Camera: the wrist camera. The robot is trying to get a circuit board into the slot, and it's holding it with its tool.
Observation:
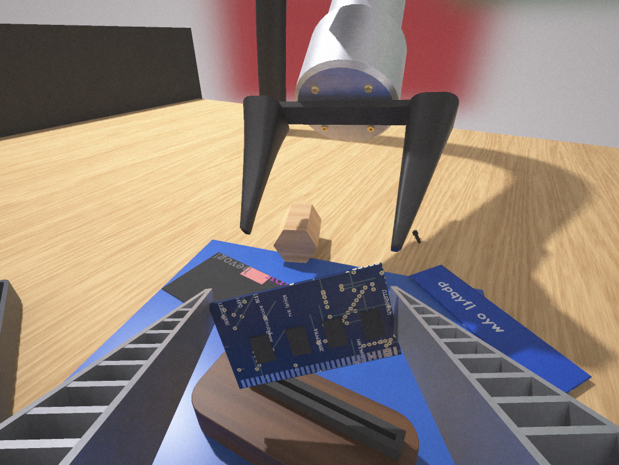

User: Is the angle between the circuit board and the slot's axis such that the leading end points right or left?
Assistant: right
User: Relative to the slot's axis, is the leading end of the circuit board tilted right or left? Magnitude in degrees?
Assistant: right, 16°
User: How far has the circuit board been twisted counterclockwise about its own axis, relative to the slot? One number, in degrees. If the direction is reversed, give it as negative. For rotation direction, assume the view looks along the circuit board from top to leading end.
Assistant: 29
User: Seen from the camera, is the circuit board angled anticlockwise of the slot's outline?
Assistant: Yes
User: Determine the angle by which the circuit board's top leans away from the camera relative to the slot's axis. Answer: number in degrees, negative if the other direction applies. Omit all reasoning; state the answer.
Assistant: 16
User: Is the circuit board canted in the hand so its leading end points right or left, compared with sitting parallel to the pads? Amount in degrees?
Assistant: right, 15°
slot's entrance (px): (318, 399)
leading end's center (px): (319, 371)
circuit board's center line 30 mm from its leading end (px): (298, 302)
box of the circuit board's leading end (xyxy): [242, 352, 398, 388]
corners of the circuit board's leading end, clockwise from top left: (243, 385), (397, 352), (398, 355), (242, 388)
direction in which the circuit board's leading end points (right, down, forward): [0.25, 0.93, 0.26]
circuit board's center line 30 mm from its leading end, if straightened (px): (320, 315)
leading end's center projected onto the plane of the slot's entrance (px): (318, 399)
